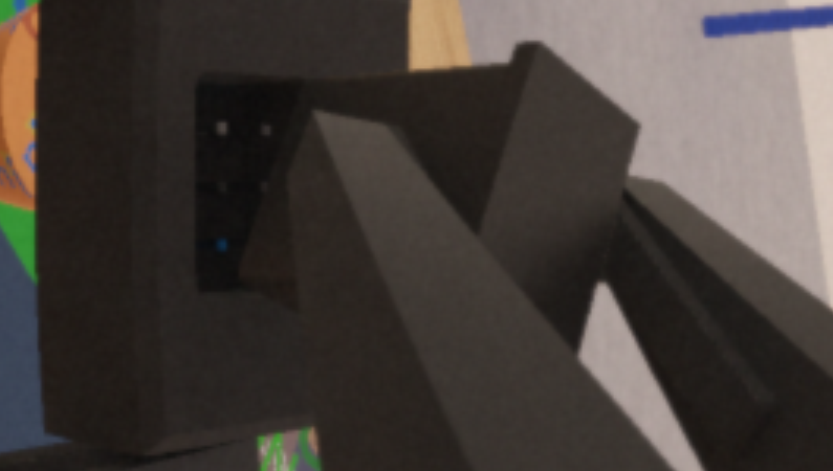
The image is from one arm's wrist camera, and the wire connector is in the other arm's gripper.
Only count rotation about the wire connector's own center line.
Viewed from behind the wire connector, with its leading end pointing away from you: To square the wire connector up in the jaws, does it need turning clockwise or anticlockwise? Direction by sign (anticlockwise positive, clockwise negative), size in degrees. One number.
15
